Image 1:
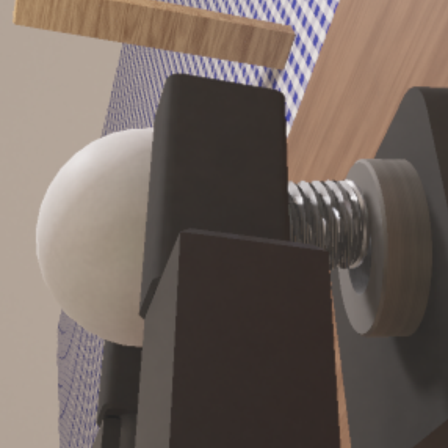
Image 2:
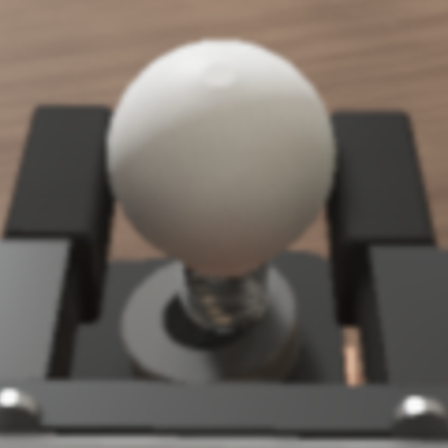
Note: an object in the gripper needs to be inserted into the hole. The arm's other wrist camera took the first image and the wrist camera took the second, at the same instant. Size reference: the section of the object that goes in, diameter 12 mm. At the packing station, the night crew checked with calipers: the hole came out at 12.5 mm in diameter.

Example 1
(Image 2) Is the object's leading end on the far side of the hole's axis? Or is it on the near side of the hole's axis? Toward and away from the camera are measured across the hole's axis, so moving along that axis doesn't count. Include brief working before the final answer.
Image 2: leading end at [225, 295], hole at [208, 314]
Image 1: leading end at [352, 223], hole at [358, 247]
Let g be the gap along the axis, d the offset away from image 2's camera, and s the offset to the right in image 2
s ≈ 2.7 mm
In image 2 it looks 2.0 mm out along the axis: 0.68 g + 0.73 d - 0.01 s = 2.0
In image 1 it looks 0.7 mm out along the axis: 0.96 g + 0.16 d - 0.22 s = 0.7
Solving: g = 1.0 mm, d = 1.8 mm
Answer: Far side
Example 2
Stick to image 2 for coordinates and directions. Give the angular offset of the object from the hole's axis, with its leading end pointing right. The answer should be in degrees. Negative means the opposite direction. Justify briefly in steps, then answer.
Leading end at [225, 295]
30 mm back along its center line: [220, 140]
If it were straight, that would be at [194, 119]
The difference has a component of 21.9 px right
At about 8.65 px/mm, that's 21.9 / 8.65 = 2.5 mm
Its tail end leans asin(2.5 / 30) = 5° that way, so its leading end points left
Answer: -5
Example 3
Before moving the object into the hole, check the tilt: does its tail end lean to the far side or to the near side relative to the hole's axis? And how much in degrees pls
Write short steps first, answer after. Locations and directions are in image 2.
Leading end at [225, 295]
30 mm back along its center line: [220, 140]
If it were straight, that would be at [194, 119]
The difference has a component of 22.4 px to the near side
At about 5.38 px/mm, that's 22.4 / 5.38 = 4.2 mm
Its tail end leans asin(4.2 / 30) = 8° that way, so its leading end points to the far side
Answer: 8° to the near side
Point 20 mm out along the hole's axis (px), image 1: [208, 247]
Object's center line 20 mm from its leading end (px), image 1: [205, 232]
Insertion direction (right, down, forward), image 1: [0.99, 0.01, 0.14]
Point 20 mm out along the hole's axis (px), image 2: [186, 203]
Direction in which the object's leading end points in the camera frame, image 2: [0.01, 0.69, 0.73]
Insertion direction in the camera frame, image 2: [0.12, 0.77, 0.63]
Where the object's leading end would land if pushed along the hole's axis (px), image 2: [226, 300]
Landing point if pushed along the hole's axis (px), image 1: [360, 223]
